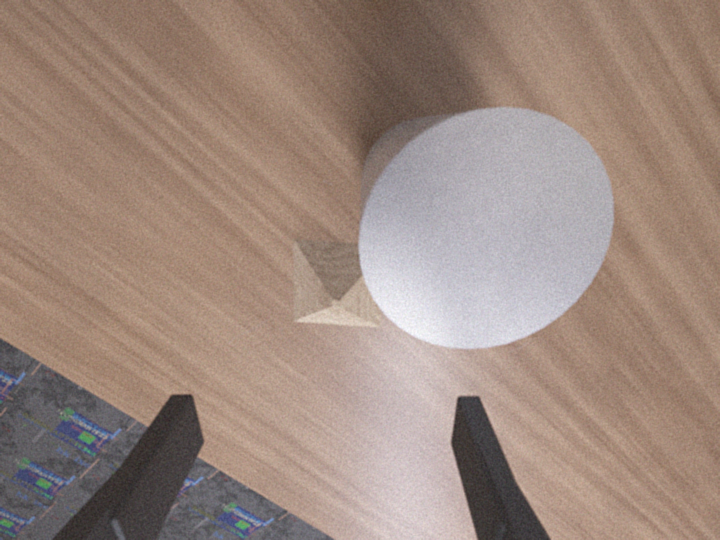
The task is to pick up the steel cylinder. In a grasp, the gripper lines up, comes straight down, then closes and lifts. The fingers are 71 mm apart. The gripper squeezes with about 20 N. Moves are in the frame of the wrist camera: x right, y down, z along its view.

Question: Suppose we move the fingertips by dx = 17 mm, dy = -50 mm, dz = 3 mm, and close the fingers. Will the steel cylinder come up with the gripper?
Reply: No.

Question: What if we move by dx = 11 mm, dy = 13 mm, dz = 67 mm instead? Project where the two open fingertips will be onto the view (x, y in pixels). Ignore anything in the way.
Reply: (289, 384) and (438, 385)

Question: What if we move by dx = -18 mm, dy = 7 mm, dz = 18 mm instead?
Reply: (172, 416) and (384, 417)

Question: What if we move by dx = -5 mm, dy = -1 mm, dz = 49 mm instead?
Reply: (242, 366) and (410, 366)

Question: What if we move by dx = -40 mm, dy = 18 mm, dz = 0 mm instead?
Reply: (58, 483) and (311, 485)

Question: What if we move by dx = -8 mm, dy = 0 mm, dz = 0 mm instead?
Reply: (172, 418) and (425, 420)

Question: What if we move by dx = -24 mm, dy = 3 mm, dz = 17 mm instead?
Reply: (151, 407) and (367, 408)

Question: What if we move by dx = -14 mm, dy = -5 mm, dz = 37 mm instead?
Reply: (209, 365) and (391, 366)

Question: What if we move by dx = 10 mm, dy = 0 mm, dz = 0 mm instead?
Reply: (237, 418) and (490, 420)
